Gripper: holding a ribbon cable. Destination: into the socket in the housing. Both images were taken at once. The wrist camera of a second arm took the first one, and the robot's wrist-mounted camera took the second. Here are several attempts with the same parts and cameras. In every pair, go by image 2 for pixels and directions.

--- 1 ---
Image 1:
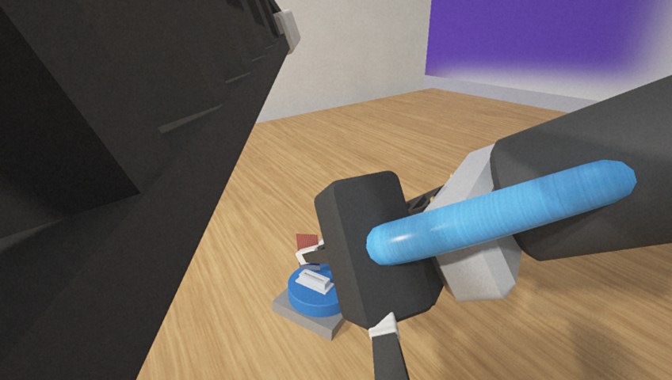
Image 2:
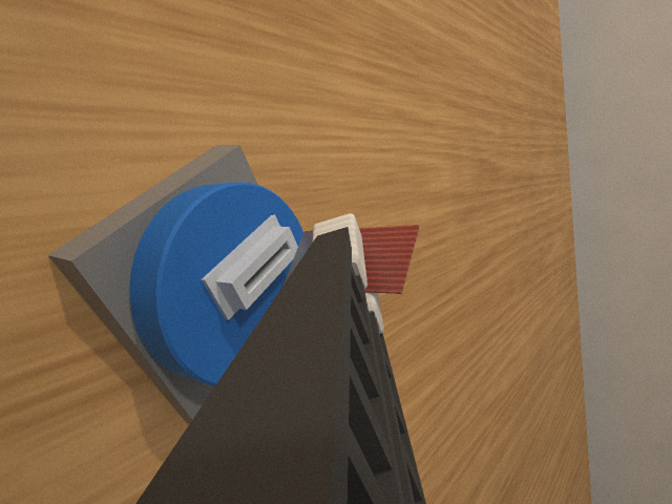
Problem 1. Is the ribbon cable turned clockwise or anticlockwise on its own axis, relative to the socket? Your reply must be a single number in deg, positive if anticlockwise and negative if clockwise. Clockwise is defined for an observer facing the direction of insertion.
24

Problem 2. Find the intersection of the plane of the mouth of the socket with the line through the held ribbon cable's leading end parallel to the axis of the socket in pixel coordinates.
(285, 258)

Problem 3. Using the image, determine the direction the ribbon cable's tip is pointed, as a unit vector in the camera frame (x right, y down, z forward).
[-0.79, 0.02, 0.61]

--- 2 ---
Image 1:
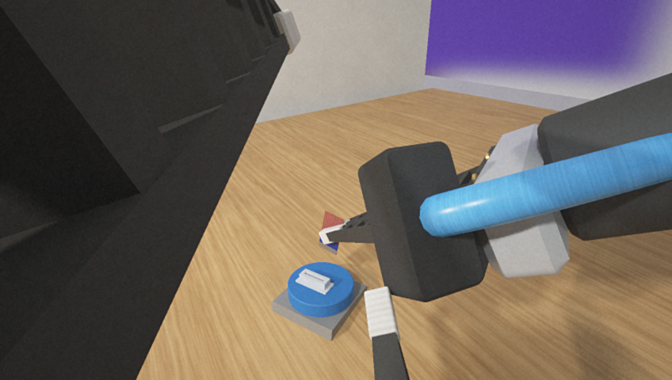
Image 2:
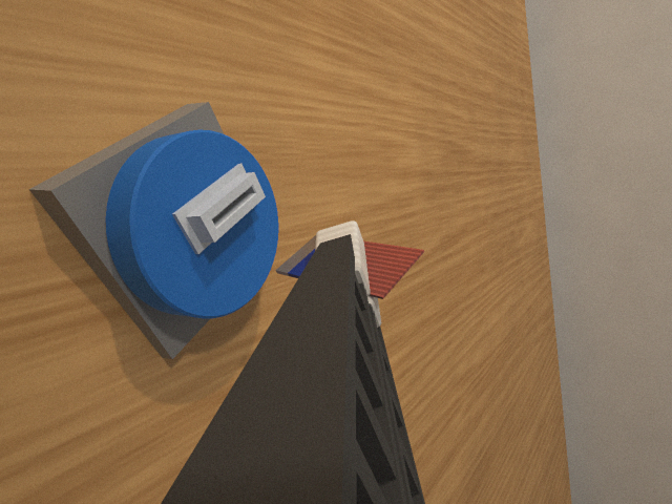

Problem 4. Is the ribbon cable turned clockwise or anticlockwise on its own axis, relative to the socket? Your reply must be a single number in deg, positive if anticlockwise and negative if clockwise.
0

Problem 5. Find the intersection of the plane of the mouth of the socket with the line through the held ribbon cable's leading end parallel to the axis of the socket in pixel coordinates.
(247, 251)

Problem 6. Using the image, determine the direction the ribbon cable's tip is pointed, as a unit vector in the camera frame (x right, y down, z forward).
[-0.73, -0.13, 0.67]

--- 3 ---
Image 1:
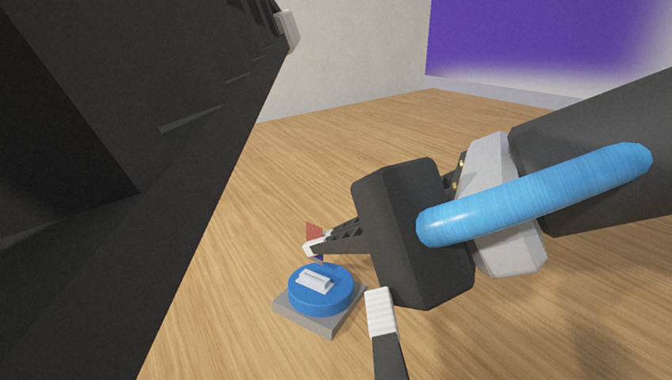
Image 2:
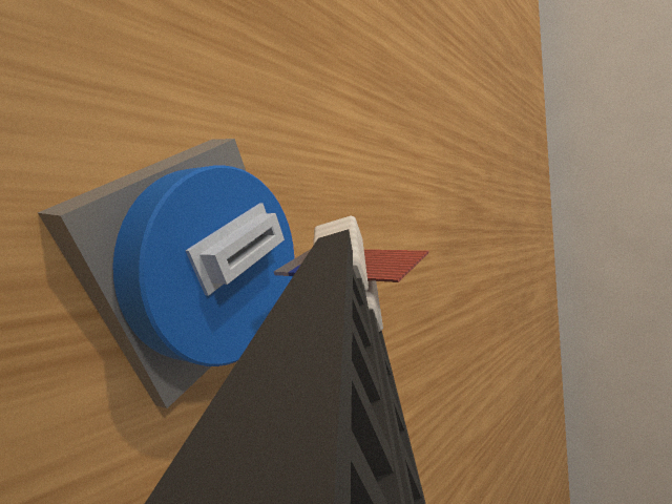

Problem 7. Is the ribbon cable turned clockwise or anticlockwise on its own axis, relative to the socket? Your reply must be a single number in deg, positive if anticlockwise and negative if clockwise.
-8

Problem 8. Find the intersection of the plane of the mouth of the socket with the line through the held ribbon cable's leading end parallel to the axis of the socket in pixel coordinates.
(267, 259)

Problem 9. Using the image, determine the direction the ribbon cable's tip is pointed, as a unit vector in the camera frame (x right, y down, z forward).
[-0.83, -0.02, 0.56]

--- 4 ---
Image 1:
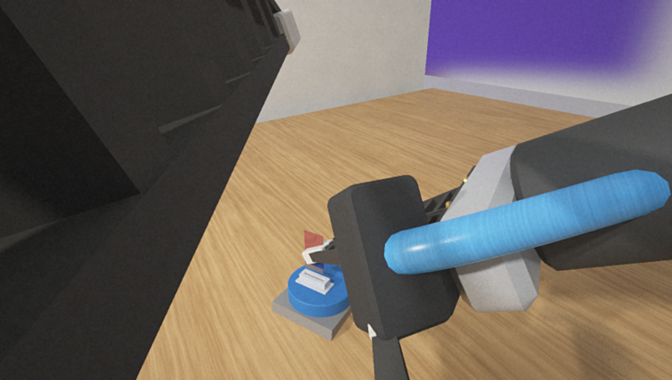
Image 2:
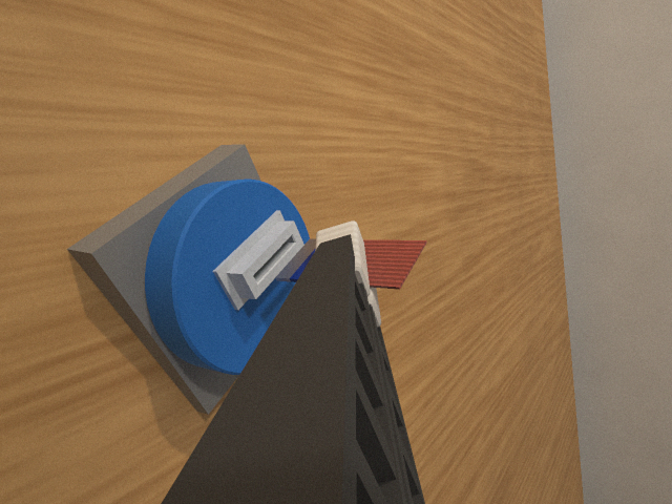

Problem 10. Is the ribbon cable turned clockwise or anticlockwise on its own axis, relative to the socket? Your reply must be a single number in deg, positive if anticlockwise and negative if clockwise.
0

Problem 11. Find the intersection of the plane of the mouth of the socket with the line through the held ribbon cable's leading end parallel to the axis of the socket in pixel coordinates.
(275, 258)

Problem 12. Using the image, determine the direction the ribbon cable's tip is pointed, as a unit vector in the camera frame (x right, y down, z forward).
[-0.83, -0.02, 0.56]

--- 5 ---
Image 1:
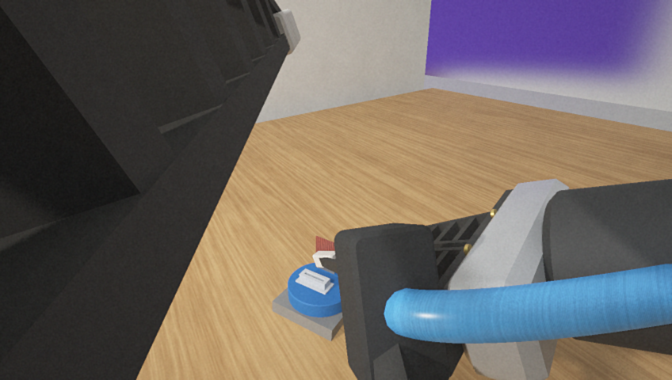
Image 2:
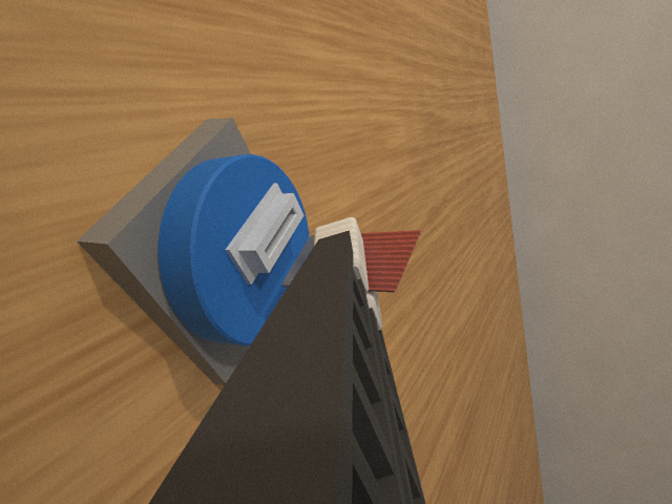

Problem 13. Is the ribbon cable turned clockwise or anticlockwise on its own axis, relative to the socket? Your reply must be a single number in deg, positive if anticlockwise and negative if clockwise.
6

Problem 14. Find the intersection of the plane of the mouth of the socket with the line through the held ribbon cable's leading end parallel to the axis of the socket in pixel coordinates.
(276, 260)

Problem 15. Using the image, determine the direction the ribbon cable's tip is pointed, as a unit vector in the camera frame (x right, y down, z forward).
[-0.76, 0.02, 0.65]

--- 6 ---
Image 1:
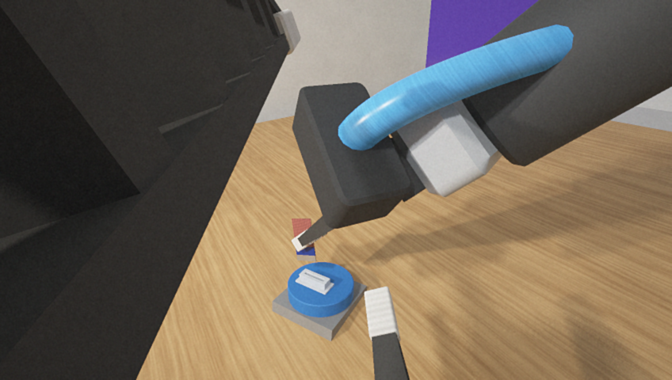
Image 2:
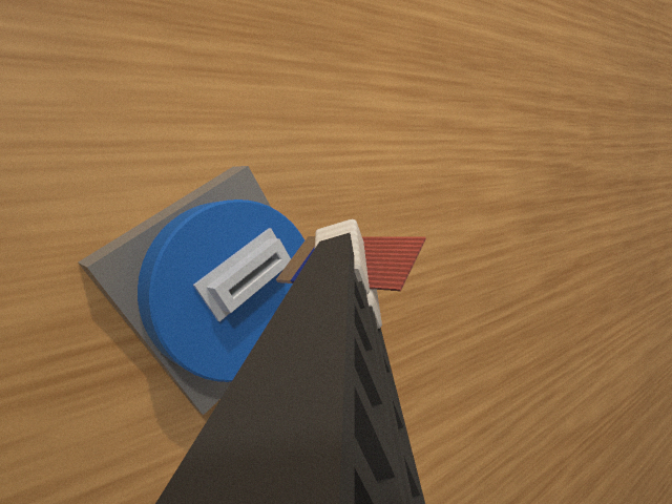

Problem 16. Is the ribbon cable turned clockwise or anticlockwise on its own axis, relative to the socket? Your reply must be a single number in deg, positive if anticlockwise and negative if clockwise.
6

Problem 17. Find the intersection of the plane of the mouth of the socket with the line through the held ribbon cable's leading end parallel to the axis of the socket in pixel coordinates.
(264, 256)

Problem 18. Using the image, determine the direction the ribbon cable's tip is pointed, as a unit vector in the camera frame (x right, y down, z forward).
[-0.83, -0.02, 0.56]
